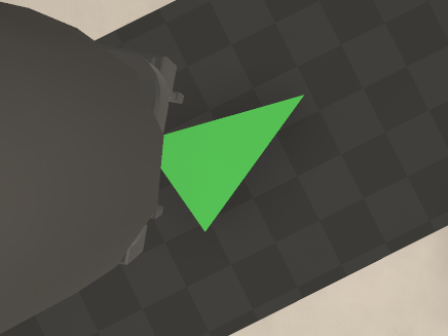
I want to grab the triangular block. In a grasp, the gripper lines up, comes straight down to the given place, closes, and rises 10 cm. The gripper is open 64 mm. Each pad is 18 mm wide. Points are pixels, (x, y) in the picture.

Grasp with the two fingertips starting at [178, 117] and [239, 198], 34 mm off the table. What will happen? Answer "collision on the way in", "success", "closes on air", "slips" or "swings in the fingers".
success
